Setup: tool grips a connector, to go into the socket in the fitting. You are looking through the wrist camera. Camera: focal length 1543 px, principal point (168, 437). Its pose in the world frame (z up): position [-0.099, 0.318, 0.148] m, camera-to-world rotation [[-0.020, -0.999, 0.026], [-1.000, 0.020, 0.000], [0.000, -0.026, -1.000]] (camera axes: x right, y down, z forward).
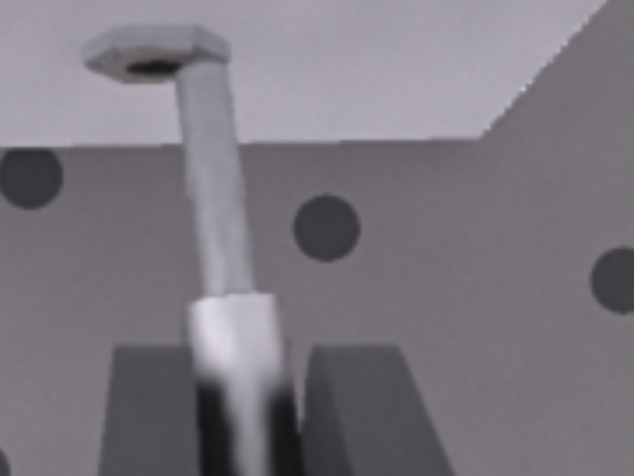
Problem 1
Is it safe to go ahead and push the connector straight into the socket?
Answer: Not yet. Swing the connector's rear end 5.5 deg left and 8.1 deg farther from the camera, pivoting on its tip. Shift the connector 3.2 mm left and 1.5 mm farther from the camera. Then push it straight in.

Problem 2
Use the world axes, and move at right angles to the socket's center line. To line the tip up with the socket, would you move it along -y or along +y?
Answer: +y

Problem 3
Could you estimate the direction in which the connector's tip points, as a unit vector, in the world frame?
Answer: [0.99, 0.09, -0.14]

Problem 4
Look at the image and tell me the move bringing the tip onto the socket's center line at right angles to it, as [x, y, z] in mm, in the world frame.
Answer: [0.0, 3.2, -1.5]
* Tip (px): (200, 66)
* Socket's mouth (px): (156, 67)
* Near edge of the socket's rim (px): (155, 59)
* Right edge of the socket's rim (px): (187, 67)
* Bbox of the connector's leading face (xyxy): [181, 58, 219, 74]
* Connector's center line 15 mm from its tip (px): (225, 266)
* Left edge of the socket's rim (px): (124, 68)
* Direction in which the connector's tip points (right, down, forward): [-0.11, -0.98, 0.17]

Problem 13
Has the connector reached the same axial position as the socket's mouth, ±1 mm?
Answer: Yes
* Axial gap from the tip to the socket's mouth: 0.4 mm
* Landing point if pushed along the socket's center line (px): (200, 61)
